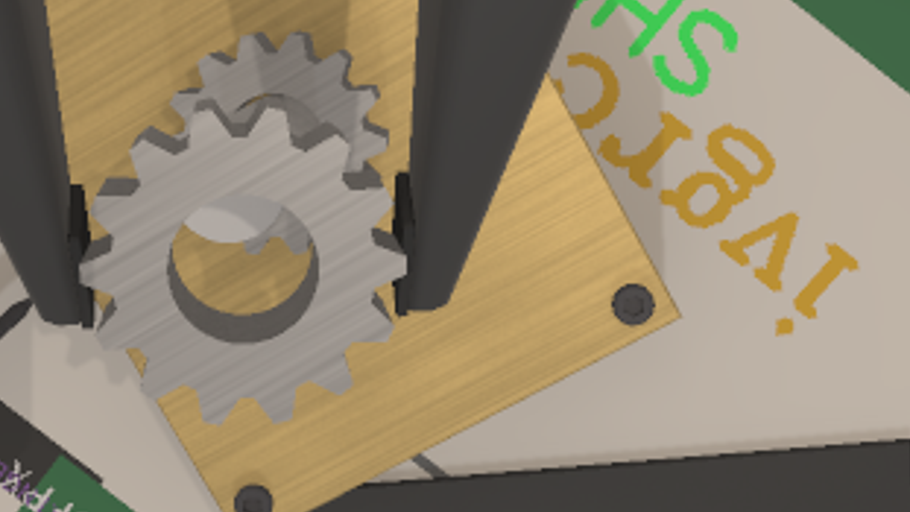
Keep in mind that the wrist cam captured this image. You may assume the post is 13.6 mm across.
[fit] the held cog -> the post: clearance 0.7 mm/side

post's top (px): [227, 184]
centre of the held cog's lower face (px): [242, 246]
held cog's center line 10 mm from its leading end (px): [243, 263]
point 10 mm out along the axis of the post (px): [214, 195]
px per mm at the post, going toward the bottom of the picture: 8.7
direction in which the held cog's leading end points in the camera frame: [-0.02, -0.22, 0.97]

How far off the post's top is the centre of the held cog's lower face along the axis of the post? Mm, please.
Unclear when looking along the axis: probably 5 to 24 mm. A look from the side would settle it.
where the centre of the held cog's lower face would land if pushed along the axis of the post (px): [258, 227]
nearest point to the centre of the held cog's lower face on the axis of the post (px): [209, 199]
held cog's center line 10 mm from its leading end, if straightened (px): [229, 261]

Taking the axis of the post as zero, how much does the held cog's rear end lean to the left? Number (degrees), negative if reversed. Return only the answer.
-8

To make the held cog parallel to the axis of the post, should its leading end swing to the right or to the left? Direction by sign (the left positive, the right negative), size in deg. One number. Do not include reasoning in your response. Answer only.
-8

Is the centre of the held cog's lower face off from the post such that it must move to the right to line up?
no

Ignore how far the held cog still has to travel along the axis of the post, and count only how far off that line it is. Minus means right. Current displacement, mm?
-3.5 mm

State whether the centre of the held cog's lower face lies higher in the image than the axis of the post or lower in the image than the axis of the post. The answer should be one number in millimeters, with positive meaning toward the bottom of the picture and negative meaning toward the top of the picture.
4.9
